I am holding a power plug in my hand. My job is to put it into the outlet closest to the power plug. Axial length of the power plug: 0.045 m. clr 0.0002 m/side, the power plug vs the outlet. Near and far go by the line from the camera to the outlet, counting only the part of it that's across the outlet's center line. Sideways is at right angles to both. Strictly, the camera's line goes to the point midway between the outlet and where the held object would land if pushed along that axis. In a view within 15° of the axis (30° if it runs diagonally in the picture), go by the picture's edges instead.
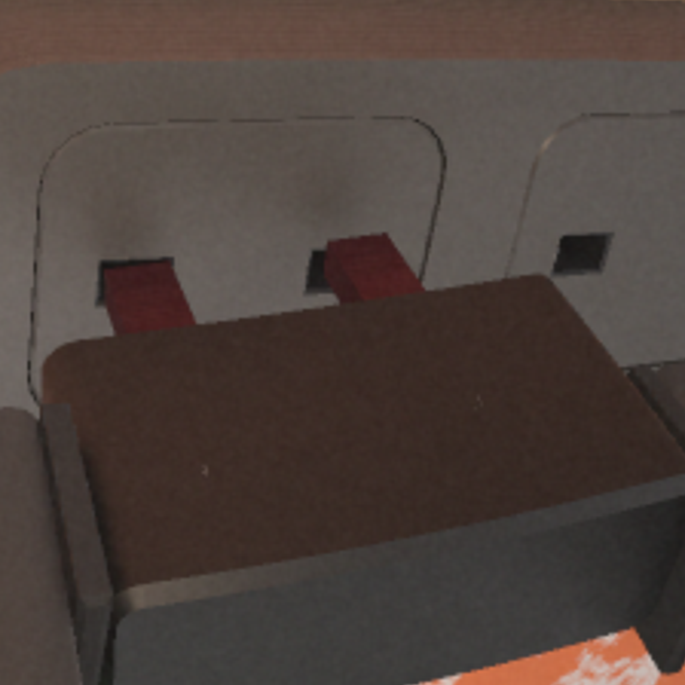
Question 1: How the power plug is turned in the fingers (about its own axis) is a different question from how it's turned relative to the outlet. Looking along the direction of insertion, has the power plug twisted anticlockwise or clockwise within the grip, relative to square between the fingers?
anticlockwise

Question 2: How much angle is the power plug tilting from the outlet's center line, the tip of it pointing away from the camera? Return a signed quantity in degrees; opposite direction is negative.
-2

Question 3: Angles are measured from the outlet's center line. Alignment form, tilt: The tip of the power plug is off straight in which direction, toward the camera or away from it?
The tip is off straight by 2° toward the camera.

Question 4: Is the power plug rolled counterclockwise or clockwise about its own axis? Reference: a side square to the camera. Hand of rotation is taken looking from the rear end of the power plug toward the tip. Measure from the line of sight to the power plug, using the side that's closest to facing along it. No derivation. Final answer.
Clockwise

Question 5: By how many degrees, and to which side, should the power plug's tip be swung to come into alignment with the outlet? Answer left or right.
3 degrees, left

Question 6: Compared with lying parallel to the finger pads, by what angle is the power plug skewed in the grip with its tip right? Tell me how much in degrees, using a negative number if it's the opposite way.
-1

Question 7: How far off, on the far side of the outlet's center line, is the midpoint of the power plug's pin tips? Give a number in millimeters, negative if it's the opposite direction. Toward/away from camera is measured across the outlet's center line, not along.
-3.0

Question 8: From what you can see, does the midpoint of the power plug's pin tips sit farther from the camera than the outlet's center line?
No

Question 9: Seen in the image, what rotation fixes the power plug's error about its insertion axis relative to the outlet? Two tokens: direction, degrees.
clockwise 6

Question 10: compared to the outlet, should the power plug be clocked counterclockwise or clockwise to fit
clockwise
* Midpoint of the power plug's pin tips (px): (247, 265)
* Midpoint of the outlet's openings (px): (240, 276)
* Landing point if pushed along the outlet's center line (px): (237, 249)
